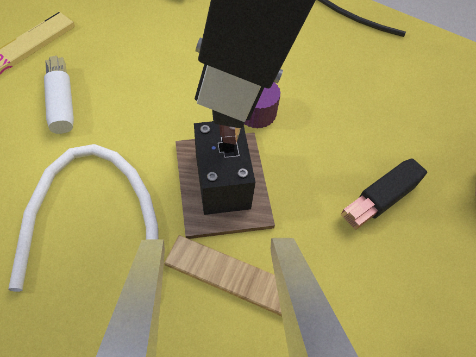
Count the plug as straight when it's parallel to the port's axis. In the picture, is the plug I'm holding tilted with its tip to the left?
No

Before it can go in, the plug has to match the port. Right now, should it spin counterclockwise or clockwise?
counterclockwise

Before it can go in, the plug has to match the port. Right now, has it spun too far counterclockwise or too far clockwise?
clockwise
